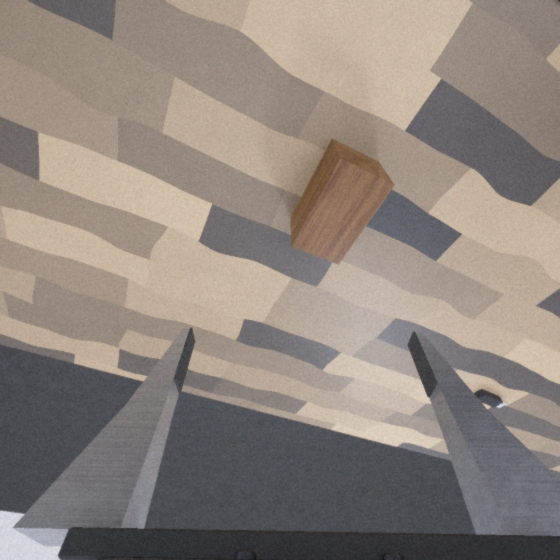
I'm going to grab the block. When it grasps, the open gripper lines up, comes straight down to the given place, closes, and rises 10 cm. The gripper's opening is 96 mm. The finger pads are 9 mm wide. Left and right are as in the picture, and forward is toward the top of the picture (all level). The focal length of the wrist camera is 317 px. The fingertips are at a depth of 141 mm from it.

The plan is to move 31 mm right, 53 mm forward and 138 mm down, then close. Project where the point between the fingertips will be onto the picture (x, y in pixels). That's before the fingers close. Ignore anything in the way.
(341, 128)

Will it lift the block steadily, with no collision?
No.

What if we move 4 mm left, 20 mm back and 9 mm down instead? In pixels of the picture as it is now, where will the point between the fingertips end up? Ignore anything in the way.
(290, 349)

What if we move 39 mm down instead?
(298, 280)
